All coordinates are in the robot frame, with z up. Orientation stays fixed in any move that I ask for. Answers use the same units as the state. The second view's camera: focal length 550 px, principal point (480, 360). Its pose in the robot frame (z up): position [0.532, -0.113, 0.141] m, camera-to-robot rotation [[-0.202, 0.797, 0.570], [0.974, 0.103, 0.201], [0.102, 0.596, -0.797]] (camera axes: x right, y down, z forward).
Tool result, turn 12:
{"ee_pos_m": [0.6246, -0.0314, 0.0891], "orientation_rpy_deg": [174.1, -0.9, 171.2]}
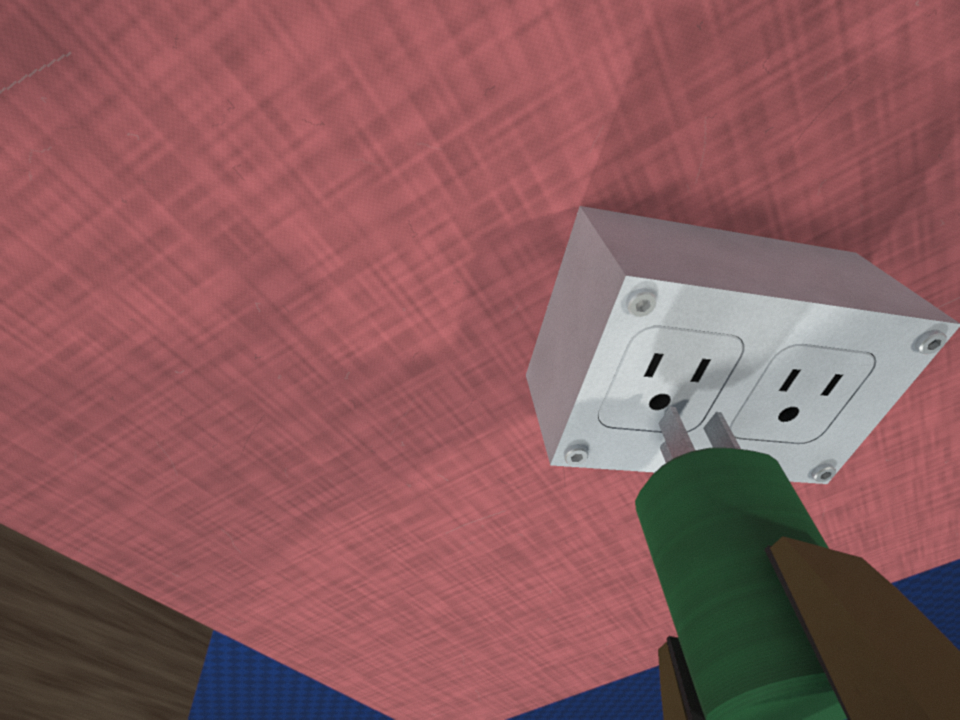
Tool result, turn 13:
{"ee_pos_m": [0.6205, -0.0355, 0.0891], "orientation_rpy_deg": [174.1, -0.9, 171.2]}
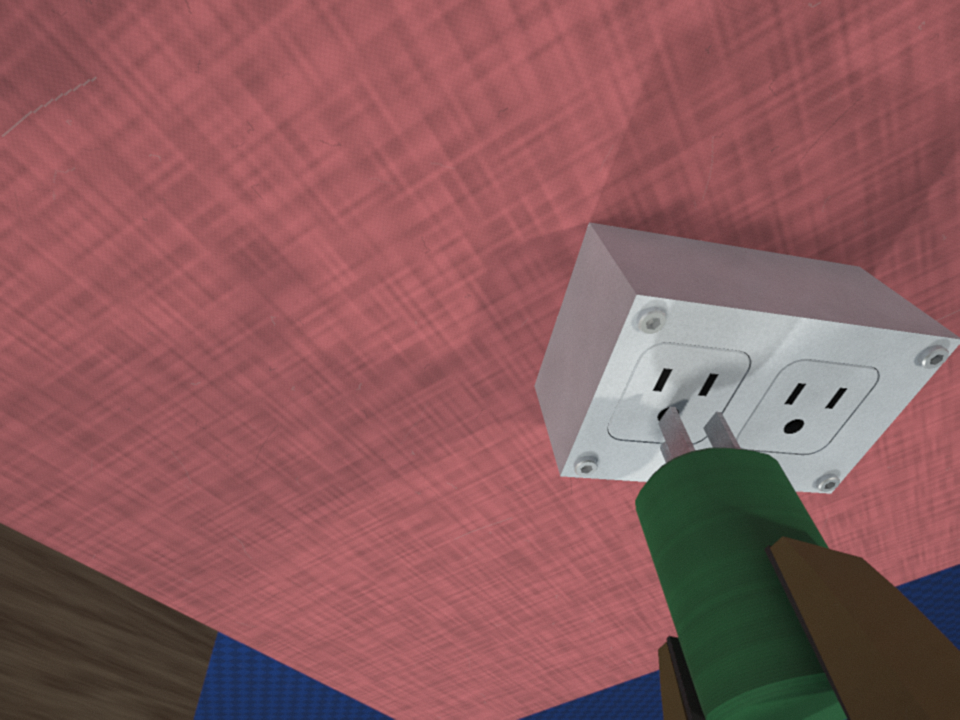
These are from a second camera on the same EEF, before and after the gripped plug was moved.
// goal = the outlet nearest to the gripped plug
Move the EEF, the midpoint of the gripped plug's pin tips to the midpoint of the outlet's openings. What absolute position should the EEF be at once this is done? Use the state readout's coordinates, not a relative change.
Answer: [0.6151, -0.0359, 0.0831]
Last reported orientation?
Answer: [174.1, -0.9, 171.2]
